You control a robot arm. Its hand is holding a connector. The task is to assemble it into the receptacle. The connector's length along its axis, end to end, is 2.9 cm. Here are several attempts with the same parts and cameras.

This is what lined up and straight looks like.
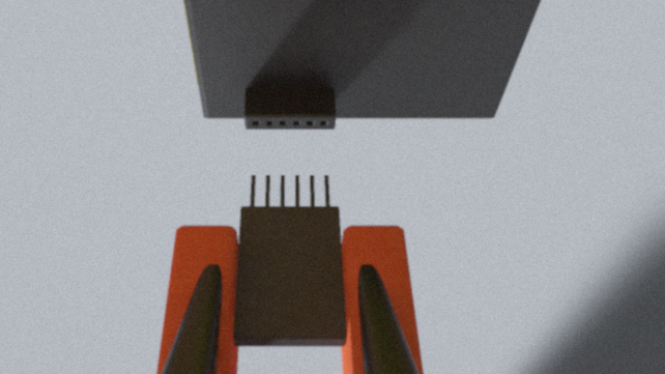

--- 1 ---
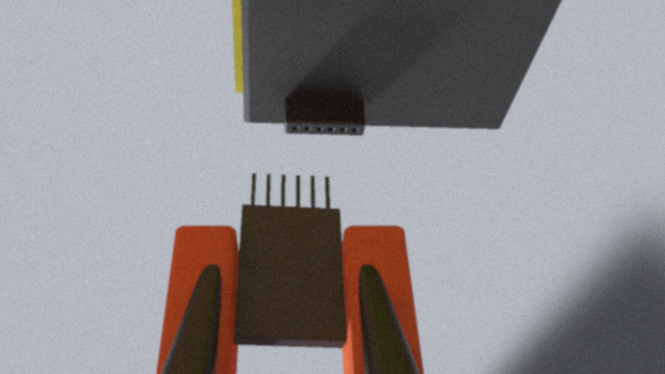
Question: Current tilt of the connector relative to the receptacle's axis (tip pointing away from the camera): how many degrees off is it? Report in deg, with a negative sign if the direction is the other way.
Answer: -1
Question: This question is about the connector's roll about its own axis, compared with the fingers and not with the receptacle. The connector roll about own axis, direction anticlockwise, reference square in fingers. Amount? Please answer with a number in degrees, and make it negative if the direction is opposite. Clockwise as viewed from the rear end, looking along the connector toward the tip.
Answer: -4
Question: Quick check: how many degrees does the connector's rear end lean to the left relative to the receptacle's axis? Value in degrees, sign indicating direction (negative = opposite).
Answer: 0
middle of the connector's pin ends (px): [290, 175]
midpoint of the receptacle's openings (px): [324, 129]
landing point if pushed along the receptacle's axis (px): [290, 87]
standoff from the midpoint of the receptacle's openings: 20.8 mm

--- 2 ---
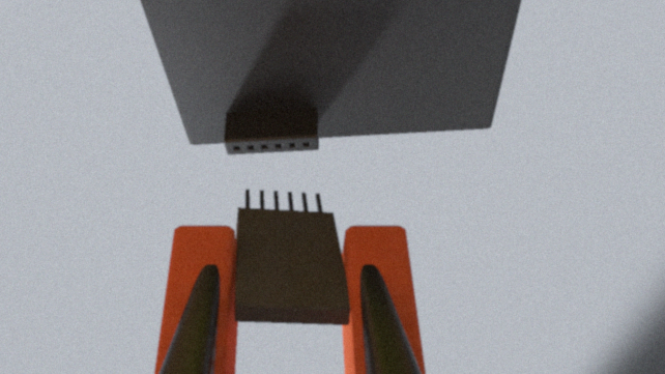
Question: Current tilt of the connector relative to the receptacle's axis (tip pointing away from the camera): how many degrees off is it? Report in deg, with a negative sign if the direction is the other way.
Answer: 20
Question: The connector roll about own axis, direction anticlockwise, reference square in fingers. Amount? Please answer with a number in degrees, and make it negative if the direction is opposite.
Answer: -7
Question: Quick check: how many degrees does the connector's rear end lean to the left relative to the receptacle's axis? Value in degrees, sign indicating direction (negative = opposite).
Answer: -3
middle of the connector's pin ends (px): [282, 192]
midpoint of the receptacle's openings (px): [271, 146]
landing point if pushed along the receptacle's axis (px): [283, 162]
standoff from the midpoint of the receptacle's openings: 6.6 mm

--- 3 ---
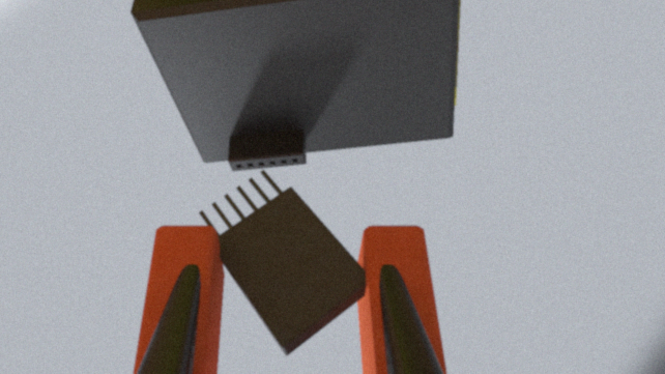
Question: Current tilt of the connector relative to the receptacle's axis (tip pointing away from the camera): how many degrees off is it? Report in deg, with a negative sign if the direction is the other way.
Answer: 11
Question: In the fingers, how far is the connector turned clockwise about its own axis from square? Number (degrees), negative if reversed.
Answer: -12
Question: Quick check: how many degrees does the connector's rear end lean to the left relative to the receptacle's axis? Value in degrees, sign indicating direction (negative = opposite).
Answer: -33
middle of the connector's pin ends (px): [232, 191]
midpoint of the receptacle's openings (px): [267, 163]
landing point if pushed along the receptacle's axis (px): [238, 101]
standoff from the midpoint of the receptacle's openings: 20.5 mm

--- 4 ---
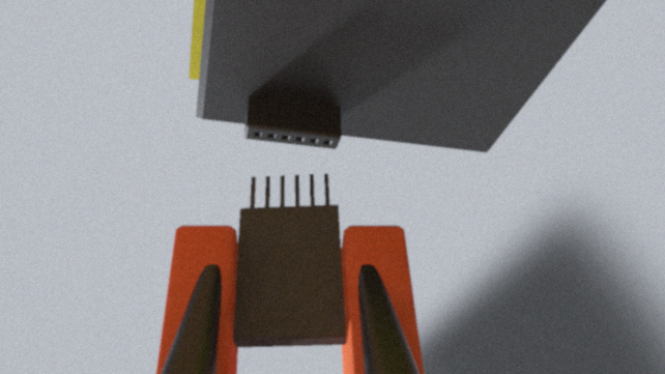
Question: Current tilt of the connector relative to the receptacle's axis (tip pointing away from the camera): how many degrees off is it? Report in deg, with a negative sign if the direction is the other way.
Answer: 3
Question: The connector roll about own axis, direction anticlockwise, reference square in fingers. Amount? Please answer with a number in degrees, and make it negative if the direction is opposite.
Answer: 4
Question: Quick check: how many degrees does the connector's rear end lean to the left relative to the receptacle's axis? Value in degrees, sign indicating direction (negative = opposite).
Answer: -1
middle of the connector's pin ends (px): [289, 176]
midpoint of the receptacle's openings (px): [292, 138]
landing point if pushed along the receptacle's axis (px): [290, 144]
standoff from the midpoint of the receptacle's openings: 6.6 mm

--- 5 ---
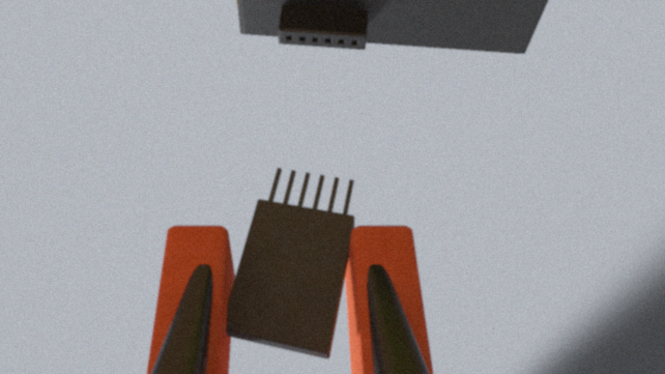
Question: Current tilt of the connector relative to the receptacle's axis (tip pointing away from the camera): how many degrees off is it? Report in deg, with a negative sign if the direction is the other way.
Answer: -4
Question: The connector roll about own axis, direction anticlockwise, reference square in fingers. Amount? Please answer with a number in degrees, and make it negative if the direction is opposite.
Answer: 6
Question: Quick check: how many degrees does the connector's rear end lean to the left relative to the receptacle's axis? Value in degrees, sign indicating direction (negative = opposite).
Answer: 8
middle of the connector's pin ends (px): [315, 174]
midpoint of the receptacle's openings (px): [321, 40]
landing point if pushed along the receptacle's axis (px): [325, 56]
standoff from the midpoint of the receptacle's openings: 27.4 mm

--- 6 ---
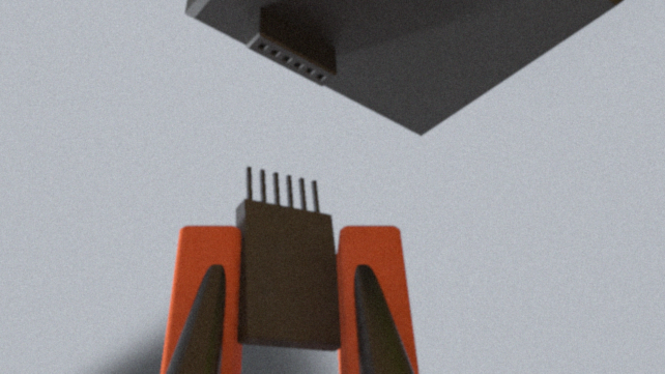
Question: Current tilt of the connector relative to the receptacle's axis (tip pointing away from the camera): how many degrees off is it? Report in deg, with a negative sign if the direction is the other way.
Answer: -3
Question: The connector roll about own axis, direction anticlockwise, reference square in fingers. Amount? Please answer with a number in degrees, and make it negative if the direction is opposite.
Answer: -28
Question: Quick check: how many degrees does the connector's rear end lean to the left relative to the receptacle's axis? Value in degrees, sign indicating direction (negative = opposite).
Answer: -4
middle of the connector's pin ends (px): [282, 174]
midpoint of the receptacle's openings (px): [292, 62]
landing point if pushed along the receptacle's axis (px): [282, 107]
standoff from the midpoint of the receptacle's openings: 15.2 mm

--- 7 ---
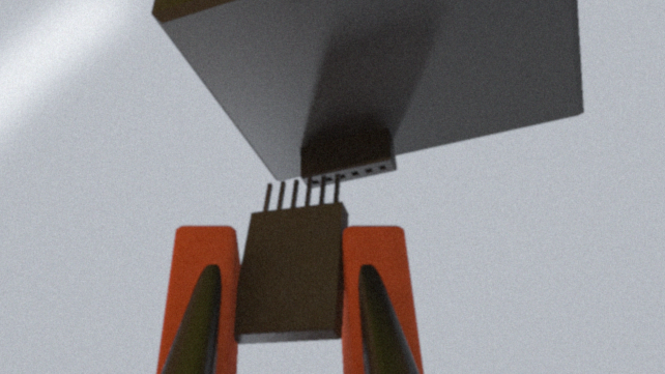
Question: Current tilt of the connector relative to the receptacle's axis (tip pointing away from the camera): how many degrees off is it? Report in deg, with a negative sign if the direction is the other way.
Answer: 5
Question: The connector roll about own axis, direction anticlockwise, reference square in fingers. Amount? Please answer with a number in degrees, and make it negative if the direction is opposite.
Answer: 20
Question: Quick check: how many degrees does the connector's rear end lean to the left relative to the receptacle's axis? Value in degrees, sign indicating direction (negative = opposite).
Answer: 6
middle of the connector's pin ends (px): [303, 179]
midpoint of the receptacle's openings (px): [348, 175]
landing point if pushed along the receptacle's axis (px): [303, 169]
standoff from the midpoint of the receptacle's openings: 2.1 mm
